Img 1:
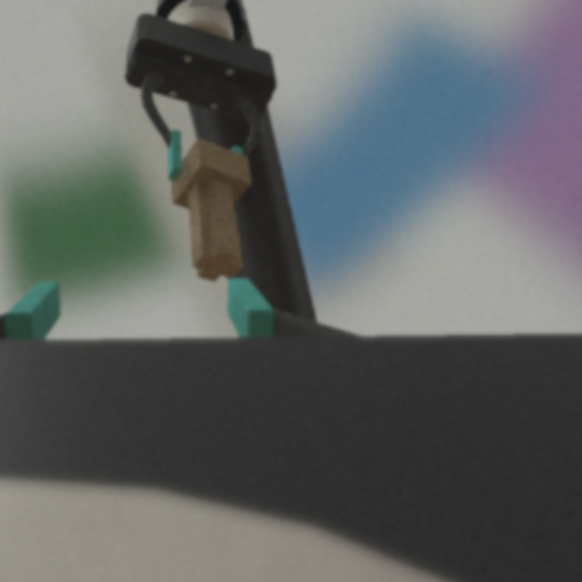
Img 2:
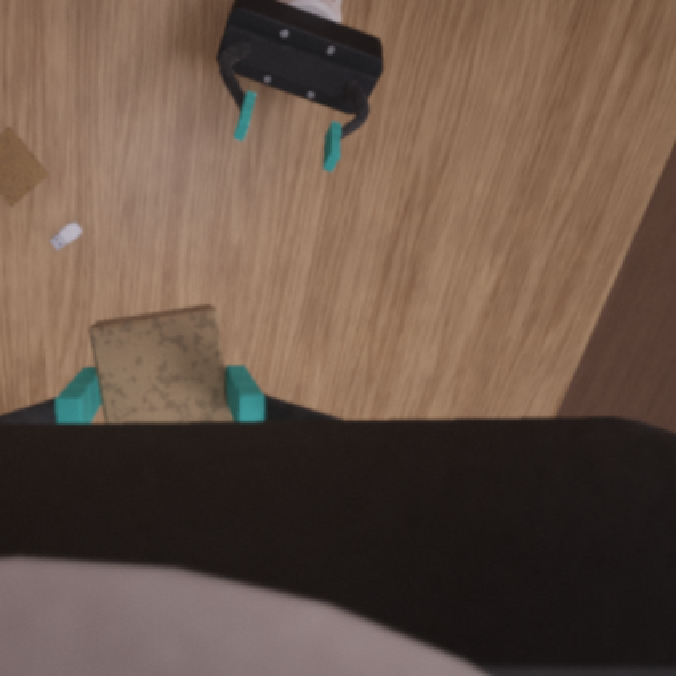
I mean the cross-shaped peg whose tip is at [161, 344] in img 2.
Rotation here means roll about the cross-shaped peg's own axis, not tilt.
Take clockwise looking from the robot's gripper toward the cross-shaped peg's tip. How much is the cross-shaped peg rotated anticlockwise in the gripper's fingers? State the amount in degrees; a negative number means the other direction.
7
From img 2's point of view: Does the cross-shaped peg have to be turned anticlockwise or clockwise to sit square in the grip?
Clockwise
